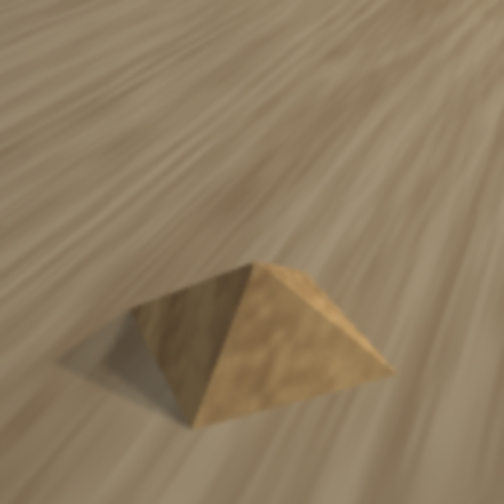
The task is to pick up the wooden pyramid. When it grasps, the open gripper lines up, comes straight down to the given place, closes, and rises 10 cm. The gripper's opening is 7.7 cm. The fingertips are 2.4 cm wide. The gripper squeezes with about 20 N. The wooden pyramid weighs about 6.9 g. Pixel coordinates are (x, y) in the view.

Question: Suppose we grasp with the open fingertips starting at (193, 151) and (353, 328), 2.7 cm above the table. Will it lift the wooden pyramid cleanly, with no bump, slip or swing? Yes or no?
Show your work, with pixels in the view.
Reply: Way in: clear.
Between the pads: nothing. They close 0.9 cm short of it.
Answer: No
